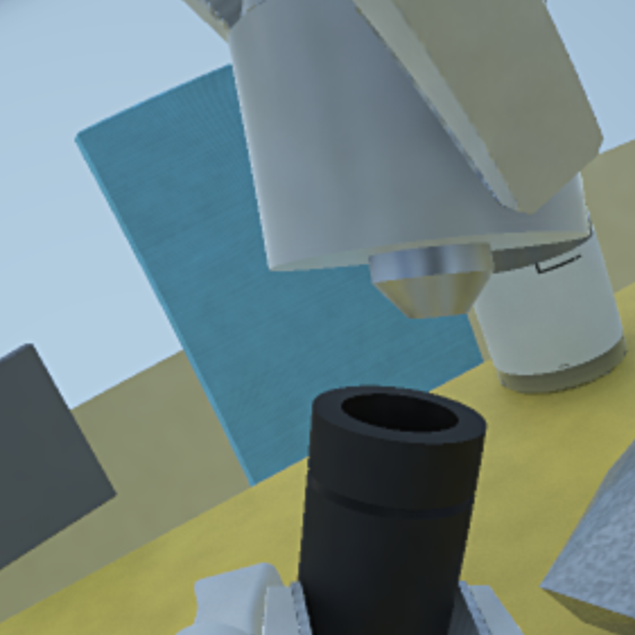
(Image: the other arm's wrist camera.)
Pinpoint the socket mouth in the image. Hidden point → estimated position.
[400, 411]
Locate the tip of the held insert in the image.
[438, 316]
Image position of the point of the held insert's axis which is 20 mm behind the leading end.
[402, 97]
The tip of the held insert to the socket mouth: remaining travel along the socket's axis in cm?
1.24 cm
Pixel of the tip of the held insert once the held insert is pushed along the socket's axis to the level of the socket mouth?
[423, 446]
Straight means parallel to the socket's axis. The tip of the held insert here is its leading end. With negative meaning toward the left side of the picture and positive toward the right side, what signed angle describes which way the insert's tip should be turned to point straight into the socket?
-13°
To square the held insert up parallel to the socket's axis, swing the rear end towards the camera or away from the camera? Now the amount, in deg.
towards, 9 degrees
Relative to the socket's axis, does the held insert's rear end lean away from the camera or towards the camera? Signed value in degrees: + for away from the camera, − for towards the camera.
+9
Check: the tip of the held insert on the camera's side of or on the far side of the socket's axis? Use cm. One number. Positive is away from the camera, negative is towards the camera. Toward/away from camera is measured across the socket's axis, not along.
-0.98
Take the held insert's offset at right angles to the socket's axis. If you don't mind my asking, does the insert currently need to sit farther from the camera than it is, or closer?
farther
